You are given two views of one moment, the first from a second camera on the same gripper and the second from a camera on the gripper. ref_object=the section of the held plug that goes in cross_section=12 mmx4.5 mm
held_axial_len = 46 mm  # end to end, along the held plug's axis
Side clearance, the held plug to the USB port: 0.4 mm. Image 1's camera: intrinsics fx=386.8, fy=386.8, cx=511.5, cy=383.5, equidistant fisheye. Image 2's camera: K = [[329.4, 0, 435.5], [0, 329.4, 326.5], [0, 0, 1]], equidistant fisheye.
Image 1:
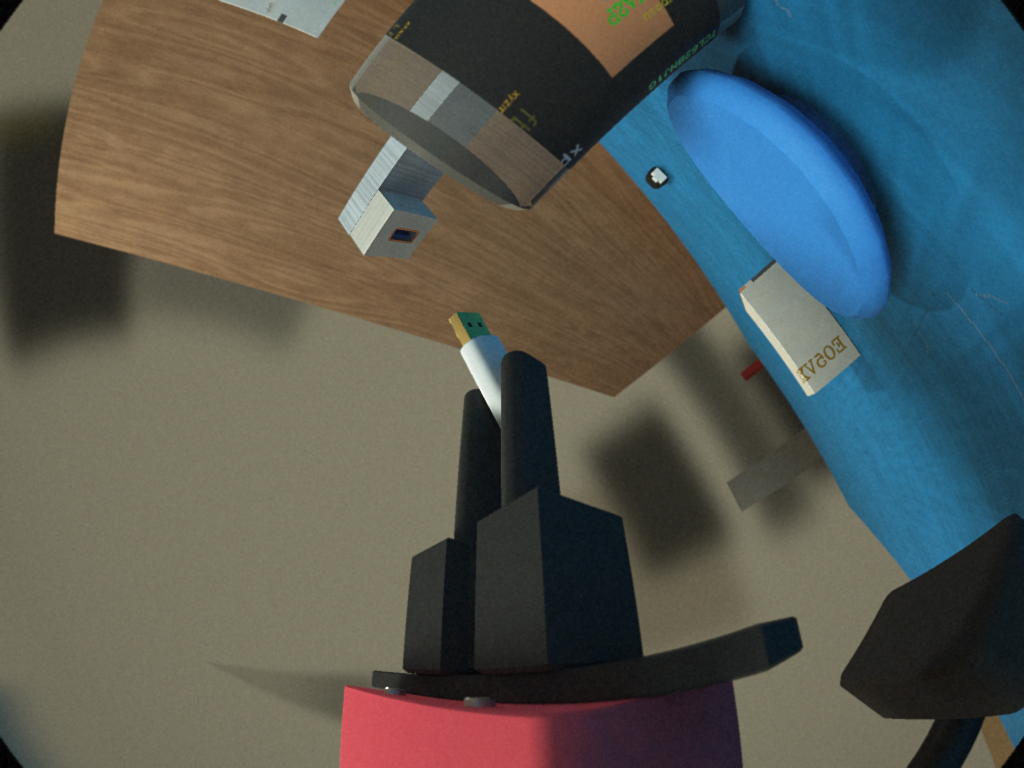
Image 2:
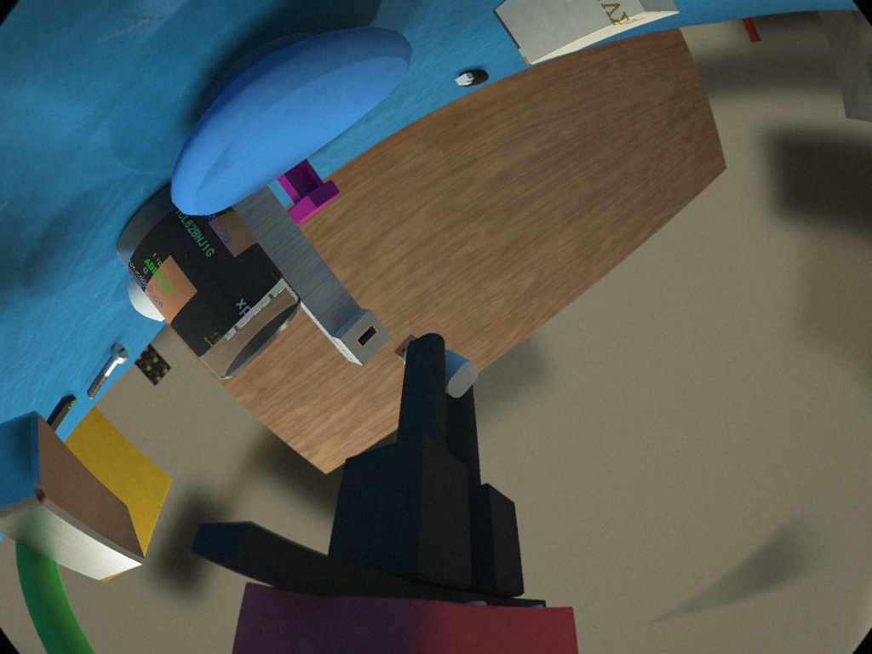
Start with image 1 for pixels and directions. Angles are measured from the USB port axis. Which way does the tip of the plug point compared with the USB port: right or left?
Right
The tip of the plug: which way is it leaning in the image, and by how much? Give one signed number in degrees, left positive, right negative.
-8.3°
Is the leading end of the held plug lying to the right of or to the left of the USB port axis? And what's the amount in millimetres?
Left, 0.5 mm
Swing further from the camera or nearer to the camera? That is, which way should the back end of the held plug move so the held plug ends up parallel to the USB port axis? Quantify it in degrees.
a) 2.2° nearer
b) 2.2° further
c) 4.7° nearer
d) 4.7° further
d
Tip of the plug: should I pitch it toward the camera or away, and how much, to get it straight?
Toward, 4.7°
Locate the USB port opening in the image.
(404, 235)
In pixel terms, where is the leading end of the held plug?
(464, 315)
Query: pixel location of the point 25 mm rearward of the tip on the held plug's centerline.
(496, 375)
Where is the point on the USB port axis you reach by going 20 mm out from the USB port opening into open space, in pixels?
(429, 269)
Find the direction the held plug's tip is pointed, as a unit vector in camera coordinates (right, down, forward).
[-0.47, -0.85, 0.22]
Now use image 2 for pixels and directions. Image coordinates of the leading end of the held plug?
(404, 345)
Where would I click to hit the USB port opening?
(367, 335)
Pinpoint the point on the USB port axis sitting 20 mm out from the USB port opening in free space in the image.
(382, 339)
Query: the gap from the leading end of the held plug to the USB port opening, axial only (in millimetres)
44.1 mm
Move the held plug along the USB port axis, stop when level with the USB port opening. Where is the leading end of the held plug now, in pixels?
(366, 337)
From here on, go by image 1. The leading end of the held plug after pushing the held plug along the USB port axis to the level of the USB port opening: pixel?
(402, 235)
